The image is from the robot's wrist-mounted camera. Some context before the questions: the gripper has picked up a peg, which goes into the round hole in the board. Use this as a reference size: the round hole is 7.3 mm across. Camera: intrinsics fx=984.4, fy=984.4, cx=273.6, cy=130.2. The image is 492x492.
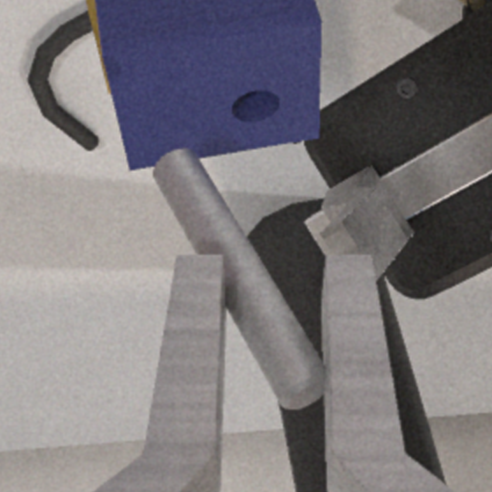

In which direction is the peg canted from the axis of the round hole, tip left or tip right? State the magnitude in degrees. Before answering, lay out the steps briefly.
Tip at (173, 162)
30 mm back along its center line: (279, 344)
If it were straight, that would be at (208, 370)
The difference has a component of 74.5 px right
At about 8.68 px/mm, that's 74.5 / 8.68 = 8.6 mm
Its tail end leans asin(8.6 / 30) = 17° that way, so its tip points left
Answer: Left, 17°
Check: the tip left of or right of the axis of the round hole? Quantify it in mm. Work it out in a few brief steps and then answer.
Tip at (173, 162), round hole at (255, 106)
Gap along the axis ≈ 12.4 mm
Pushed straight in, it lands at (161, 92)
Its miss has a component of 89.7 px left
Scale that way ≈ 6.95 px/mm
Offset = 89.7 / 6.95 = 12.9 mm
Answer: Left, 12.9 mm
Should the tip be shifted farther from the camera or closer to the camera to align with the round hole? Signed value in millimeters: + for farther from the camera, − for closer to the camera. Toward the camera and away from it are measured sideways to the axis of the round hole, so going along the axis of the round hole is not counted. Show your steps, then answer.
Tip at (173, 162), round hole at (255, 106)
Gap along the axis ≈ 12.4 mm
Pushed straight in, it lands at (161, 92)
Its miss has a component of 32.6 px closer to the camera
Scale that way ≈ 4.41 px/mm
Offset = 32.6 / 4.41 = 7.4 mm
Answer: 7.4
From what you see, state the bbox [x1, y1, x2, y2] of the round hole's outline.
[231, 90, 279, 122]
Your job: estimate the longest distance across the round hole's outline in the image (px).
49 px
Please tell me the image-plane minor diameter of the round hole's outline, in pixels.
31 px
